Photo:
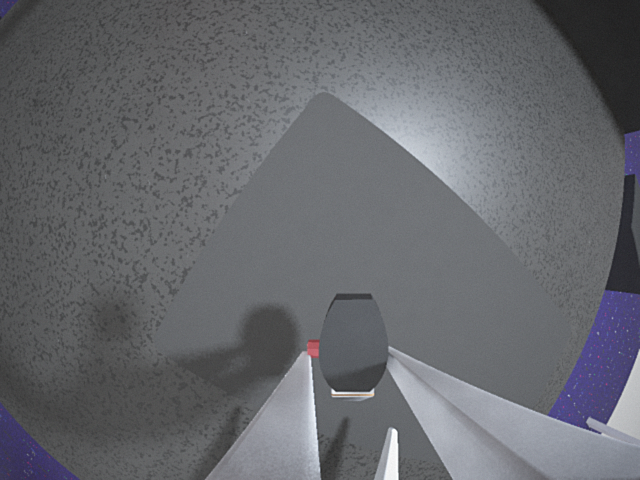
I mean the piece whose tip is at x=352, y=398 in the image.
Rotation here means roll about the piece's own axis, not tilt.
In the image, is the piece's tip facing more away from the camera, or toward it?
away
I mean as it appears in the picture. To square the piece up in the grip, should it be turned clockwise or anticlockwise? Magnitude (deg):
9.8 deg anticlockwise
